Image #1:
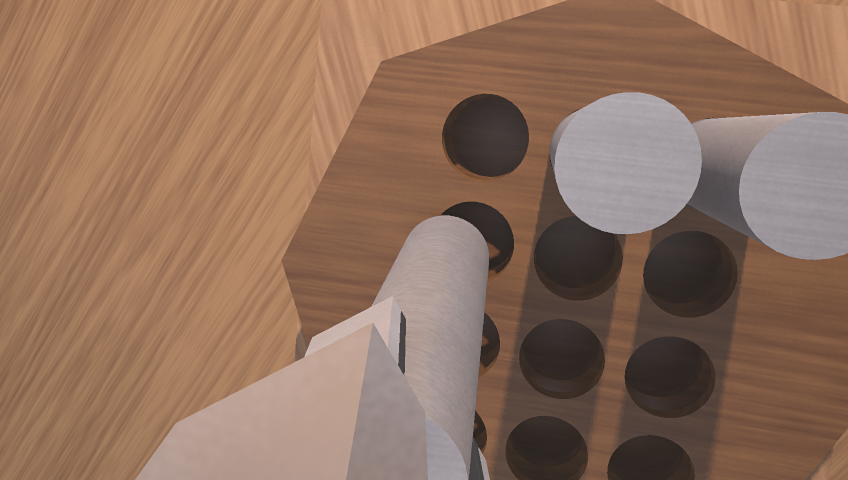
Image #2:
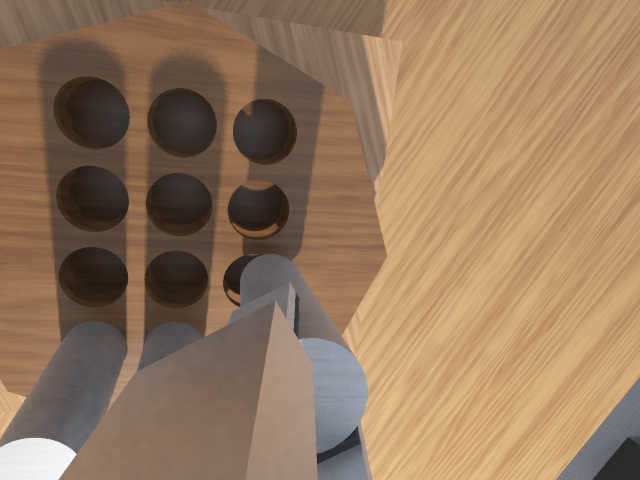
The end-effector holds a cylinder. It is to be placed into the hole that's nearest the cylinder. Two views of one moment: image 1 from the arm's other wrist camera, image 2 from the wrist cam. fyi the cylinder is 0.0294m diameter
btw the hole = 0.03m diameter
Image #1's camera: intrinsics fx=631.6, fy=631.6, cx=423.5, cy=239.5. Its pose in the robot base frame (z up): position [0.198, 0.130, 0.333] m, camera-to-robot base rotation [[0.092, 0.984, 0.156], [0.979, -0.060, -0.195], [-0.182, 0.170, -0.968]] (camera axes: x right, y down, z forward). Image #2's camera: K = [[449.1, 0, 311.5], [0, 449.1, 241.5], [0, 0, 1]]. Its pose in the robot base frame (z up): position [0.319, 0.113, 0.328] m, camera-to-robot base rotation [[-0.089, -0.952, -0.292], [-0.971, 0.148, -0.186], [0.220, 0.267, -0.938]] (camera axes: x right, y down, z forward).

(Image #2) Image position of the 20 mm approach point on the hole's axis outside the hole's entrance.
(257, 297)
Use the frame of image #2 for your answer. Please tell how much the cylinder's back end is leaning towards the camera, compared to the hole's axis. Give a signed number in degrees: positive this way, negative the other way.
8
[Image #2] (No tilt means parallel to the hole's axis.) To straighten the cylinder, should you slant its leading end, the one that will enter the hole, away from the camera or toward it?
toward
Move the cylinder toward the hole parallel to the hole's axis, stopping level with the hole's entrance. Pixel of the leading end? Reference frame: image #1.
(450, 250)
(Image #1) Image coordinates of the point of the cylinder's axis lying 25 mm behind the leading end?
(437, 283)
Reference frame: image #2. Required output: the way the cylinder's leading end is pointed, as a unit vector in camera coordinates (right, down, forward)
[-0.17, -0.14, 0.98]
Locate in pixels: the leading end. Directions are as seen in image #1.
(445, 257)
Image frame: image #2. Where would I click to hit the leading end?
(270, 283)
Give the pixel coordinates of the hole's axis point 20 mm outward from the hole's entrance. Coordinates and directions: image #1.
(464, 254)
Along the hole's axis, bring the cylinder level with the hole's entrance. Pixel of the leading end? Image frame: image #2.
(267, 275)
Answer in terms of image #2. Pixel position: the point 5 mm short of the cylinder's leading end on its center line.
(271, 286)
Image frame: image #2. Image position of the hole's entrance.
(253, 282)
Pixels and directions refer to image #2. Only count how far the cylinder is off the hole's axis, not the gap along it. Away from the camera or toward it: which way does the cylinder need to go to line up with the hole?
away
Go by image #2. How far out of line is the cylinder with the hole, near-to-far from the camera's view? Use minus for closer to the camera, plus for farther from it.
-0.9 mm
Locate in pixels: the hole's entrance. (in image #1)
(471, 243)
